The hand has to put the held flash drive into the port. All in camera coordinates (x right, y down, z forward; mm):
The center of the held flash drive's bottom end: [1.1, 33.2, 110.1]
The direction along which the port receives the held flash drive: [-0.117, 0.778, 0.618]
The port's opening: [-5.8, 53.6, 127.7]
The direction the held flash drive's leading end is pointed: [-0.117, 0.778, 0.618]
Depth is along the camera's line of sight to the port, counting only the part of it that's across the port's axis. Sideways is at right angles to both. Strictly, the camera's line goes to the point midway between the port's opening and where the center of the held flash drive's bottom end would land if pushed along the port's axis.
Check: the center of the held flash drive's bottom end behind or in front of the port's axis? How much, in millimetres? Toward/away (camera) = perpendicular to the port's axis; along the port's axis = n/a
0.5 mm in front
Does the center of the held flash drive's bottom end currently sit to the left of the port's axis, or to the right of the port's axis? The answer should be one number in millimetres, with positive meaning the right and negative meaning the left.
+3.8
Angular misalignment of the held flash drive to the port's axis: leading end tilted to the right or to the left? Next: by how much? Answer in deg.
0.0 deg
